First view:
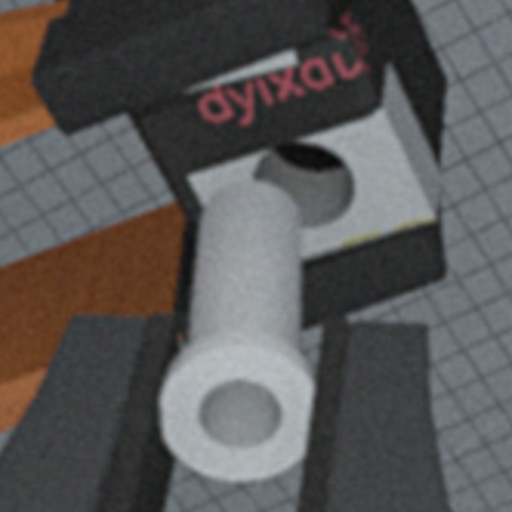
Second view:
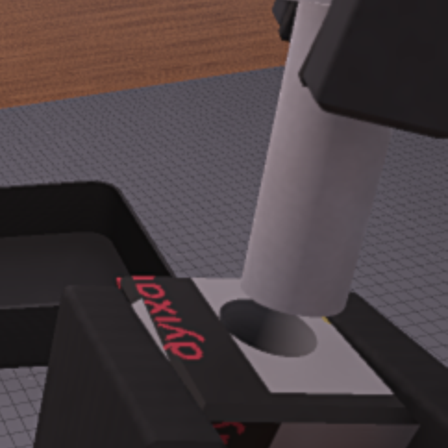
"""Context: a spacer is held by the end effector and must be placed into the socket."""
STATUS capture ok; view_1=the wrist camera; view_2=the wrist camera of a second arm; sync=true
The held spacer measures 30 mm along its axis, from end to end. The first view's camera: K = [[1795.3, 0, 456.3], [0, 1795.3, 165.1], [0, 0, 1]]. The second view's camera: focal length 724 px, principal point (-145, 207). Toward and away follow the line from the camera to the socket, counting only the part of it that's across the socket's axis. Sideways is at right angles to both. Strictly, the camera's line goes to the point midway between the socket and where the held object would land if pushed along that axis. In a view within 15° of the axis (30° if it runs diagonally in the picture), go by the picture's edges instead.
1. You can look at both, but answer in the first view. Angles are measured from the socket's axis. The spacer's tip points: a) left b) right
a

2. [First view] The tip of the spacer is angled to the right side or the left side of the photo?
It is angled to the left side.

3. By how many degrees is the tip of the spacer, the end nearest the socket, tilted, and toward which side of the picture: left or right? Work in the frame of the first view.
5° to the left

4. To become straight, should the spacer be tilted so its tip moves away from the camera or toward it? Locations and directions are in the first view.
It should be tilted so its tip moves toward the camera.

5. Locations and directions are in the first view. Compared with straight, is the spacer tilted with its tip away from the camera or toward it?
It's tilted with its tip away from the camera.

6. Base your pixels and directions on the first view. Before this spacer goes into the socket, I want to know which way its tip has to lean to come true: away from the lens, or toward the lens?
Toward the lens

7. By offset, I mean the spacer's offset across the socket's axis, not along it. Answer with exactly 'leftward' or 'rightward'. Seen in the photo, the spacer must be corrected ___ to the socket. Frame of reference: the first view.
rightward

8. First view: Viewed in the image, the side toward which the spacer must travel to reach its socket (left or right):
Right

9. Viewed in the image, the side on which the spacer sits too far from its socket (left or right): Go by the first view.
Left
